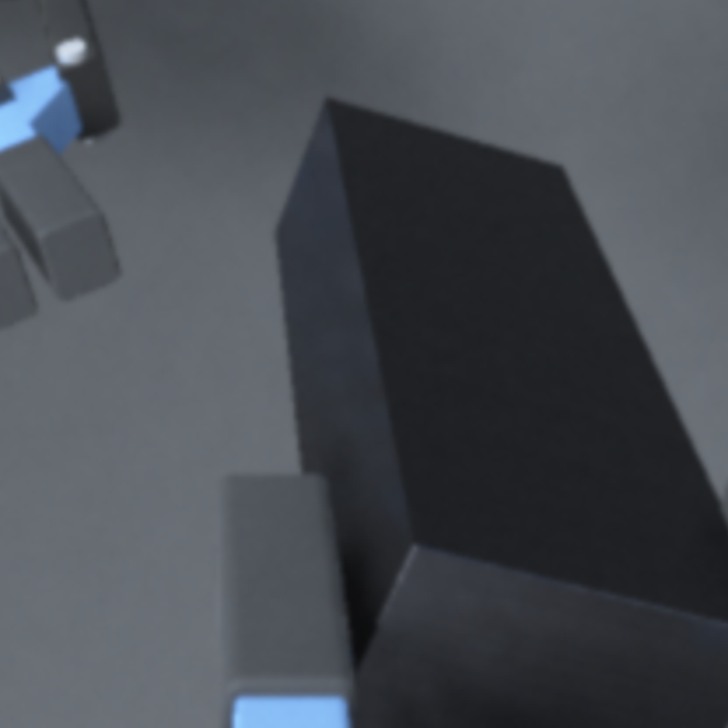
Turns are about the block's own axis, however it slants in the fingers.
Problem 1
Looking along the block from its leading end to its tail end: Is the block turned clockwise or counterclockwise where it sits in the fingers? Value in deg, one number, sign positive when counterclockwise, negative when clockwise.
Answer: 17.3
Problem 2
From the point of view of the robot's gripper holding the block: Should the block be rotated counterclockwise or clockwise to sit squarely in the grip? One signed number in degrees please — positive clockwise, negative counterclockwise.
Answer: -17.3
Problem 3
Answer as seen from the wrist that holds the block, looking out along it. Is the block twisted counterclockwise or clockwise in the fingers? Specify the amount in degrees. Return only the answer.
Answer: 17.3° clockwise
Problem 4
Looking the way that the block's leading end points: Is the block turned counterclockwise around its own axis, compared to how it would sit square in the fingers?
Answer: No
